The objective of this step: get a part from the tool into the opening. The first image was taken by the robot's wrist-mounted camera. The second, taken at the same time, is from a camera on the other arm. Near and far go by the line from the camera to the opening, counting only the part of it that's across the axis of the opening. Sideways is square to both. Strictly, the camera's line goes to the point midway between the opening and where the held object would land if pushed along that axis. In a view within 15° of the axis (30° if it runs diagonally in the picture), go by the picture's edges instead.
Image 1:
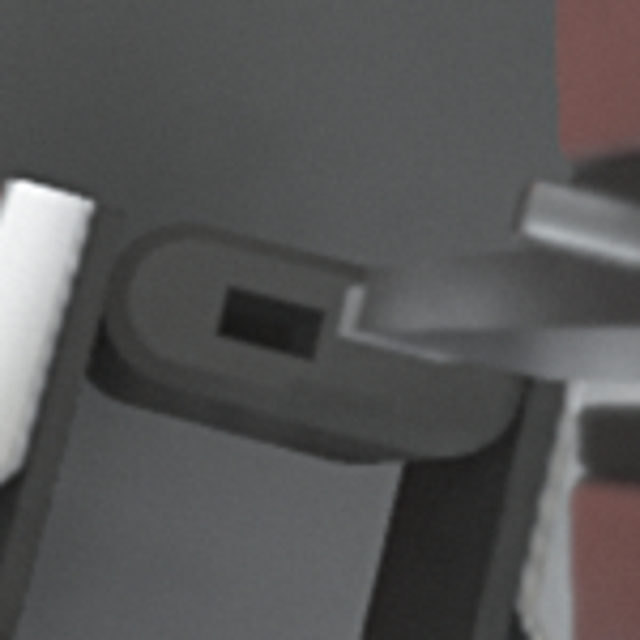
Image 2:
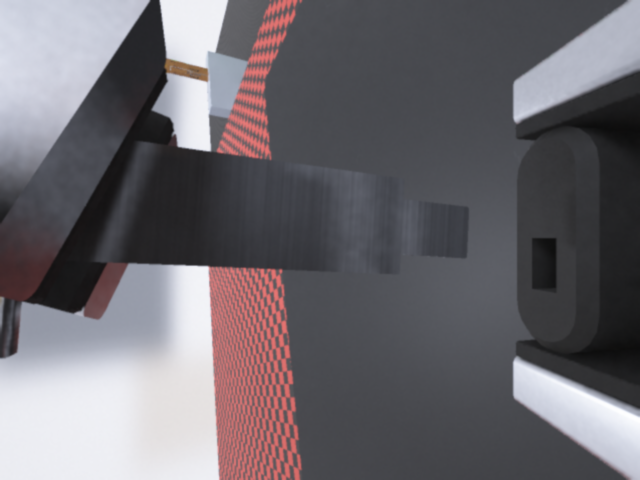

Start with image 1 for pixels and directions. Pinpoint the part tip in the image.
[390, 323]

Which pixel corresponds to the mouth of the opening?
[270, 323]

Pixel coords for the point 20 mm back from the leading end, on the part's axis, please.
[573, 320]

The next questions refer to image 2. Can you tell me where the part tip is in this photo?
[459, 233]

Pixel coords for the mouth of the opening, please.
[543, 264]

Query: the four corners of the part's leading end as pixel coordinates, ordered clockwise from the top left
[452, 209], [469, 207], [467, 258], [450, 257]

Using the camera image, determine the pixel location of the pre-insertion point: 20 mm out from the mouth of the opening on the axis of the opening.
[389, 267]

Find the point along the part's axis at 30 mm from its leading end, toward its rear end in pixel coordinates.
[171, 207]

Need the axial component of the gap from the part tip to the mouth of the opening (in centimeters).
1.18 cm

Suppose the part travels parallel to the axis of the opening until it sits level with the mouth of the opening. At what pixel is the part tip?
[548, 233]

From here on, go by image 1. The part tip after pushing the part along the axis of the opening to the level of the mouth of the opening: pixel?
[326, 347]

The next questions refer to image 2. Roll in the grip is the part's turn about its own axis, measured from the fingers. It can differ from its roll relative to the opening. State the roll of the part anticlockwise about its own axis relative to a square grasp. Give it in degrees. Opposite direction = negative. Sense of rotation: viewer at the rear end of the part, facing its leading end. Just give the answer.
-15.5

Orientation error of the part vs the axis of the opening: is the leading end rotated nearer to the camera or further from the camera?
Further

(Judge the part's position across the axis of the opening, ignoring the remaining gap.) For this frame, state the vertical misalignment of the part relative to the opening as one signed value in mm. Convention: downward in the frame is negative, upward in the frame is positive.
+3.7 mm

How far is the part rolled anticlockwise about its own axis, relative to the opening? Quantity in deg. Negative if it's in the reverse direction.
1.0

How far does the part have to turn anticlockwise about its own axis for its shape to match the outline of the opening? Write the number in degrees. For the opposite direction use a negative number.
-1.0

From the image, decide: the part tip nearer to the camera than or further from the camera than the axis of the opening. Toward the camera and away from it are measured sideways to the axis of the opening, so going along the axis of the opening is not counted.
Nearer

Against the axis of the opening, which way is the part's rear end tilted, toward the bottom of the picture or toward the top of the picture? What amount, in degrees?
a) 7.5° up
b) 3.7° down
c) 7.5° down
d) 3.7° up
d

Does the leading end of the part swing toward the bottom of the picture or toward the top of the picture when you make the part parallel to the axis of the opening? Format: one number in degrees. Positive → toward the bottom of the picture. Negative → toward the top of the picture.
-3.7
